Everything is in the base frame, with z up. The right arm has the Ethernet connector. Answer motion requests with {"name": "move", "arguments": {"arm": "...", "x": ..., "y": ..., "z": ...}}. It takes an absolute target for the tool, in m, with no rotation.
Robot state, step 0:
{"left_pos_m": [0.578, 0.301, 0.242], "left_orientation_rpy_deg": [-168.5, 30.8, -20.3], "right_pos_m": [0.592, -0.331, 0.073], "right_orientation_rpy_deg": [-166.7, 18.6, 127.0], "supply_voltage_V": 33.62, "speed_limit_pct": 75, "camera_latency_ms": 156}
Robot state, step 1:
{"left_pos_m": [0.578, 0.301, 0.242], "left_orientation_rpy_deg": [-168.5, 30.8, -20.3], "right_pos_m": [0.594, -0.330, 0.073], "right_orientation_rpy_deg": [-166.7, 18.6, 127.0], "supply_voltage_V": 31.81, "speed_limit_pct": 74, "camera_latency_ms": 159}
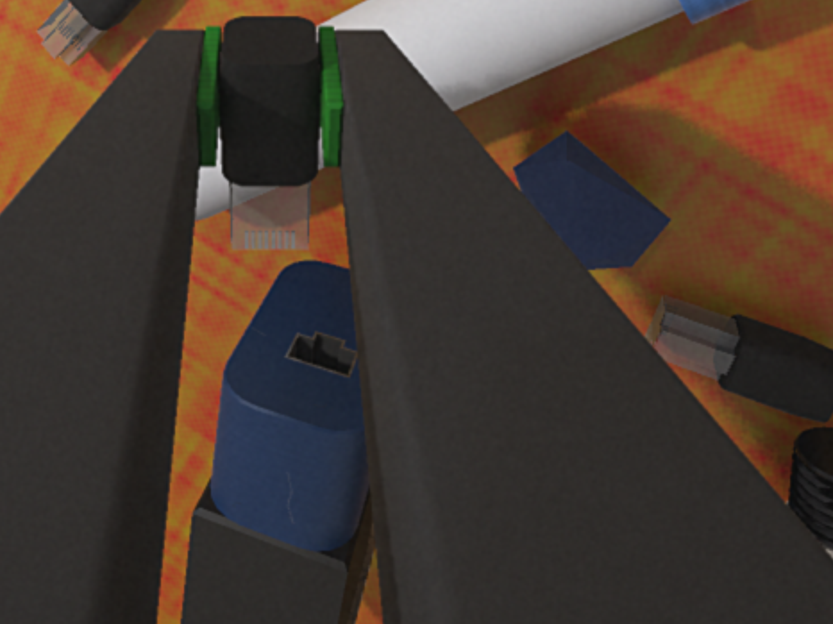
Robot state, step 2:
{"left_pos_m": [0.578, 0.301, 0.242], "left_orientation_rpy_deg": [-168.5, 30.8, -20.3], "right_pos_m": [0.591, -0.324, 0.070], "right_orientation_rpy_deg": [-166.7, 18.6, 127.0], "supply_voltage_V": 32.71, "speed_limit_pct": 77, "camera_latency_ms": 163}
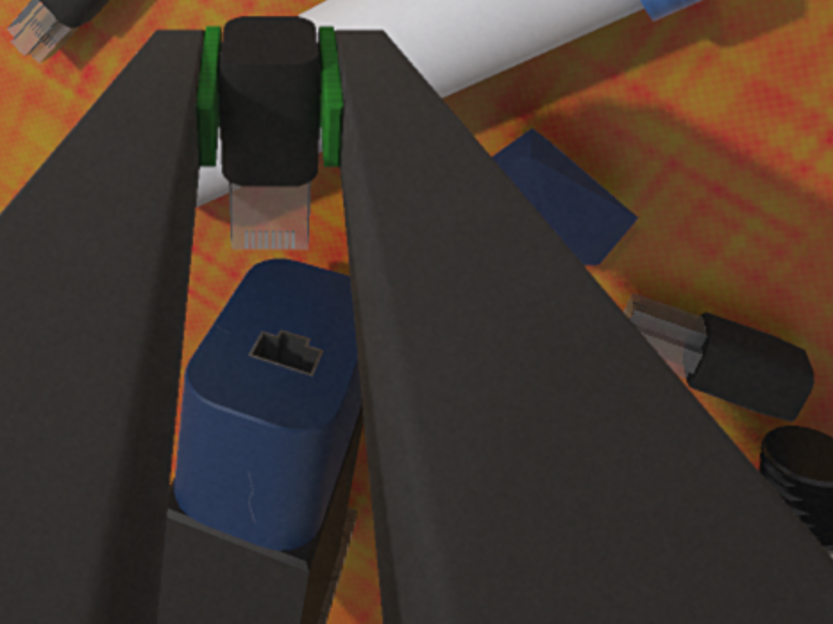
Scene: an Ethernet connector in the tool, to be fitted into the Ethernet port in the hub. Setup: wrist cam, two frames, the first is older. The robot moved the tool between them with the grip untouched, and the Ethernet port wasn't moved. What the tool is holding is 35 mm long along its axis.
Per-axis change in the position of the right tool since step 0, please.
[-0.001, 0.007, -0.003]
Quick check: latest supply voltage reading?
32.71 V
